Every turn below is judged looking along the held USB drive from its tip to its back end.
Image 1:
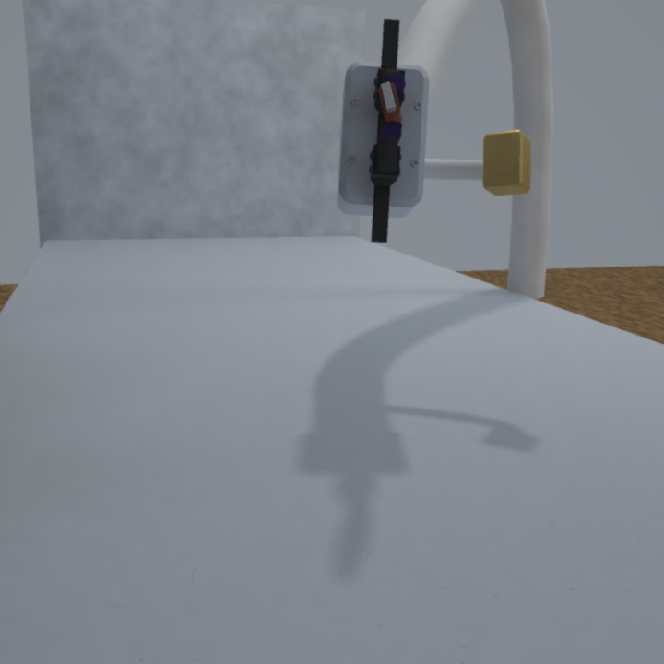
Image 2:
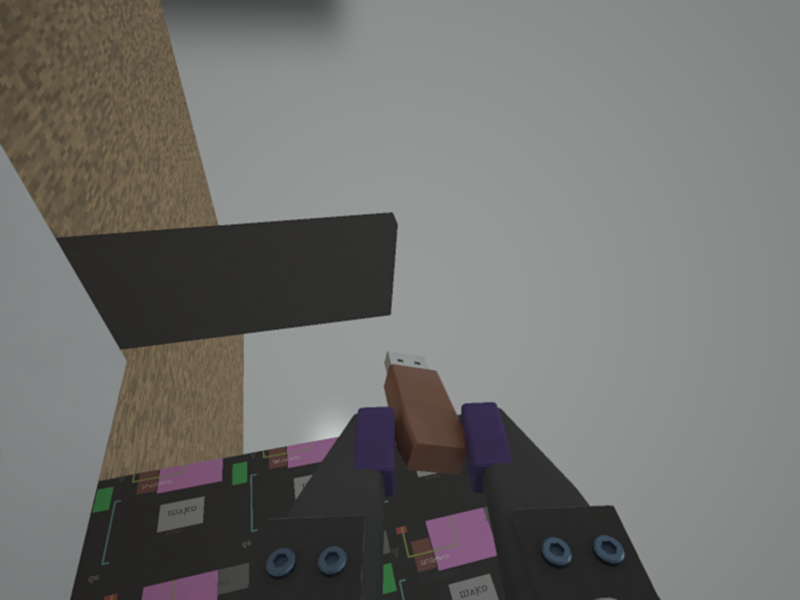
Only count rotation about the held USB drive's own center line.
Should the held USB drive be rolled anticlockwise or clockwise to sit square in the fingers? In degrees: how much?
clockwise, 17 degrees
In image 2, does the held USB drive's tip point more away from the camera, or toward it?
away
